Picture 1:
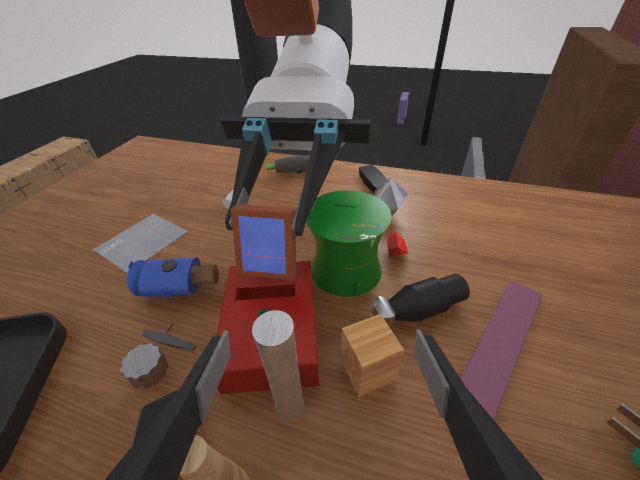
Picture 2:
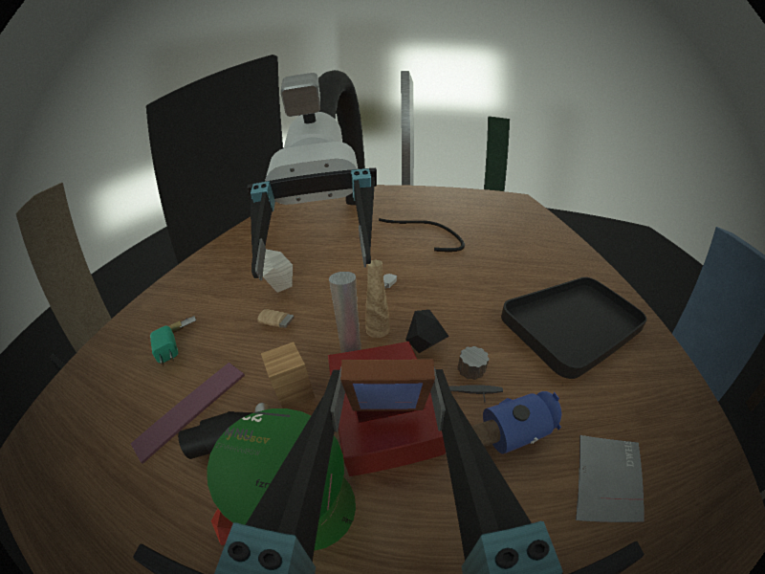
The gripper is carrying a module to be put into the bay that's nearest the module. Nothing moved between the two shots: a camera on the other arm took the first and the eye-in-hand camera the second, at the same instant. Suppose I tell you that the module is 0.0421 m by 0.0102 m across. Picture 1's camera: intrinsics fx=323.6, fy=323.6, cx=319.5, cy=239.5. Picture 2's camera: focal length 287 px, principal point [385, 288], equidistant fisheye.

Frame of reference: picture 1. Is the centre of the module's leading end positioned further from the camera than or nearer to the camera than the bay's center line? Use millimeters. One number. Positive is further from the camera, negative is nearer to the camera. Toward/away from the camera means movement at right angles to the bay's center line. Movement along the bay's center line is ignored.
+4.2
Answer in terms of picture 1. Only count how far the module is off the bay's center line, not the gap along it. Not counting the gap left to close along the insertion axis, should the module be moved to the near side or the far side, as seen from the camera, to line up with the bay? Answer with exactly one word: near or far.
near
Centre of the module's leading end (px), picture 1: [266, 274]
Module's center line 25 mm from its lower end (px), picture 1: [265, 243]
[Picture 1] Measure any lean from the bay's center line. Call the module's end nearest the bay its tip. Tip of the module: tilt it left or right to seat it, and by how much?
Right by 7°
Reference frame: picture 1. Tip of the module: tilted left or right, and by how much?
Left by 7°
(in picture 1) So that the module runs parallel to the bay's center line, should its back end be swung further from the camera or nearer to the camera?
Nearer
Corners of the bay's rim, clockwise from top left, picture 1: [237, 287], [294, 283], [294, 295], [235, 299]
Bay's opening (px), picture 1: [265, 291]
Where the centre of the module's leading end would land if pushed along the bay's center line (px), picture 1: [269, 286]
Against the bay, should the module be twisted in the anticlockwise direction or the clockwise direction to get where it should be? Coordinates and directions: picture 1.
anticlockwise
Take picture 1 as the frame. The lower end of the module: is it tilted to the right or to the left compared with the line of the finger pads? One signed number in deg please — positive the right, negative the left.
0
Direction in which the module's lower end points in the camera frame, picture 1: [-0.01, 0.92, 0.39]
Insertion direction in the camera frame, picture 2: [0.02, 0.85, 0.52]
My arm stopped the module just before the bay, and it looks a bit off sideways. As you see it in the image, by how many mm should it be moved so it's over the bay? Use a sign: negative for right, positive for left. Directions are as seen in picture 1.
+3.4 mm
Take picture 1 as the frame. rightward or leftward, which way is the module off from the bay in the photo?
rightward
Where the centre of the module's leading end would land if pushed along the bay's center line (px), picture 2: [388, 414]
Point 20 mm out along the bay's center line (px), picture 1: [261, 272]
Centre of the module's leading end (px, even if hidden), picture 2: [387, 403]
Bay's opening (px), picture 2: [390, 407]
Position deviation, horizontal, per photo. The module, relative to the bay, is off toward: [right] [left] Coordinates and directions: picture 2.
Left
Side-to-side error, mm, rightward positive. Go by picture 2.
-1.3 mm
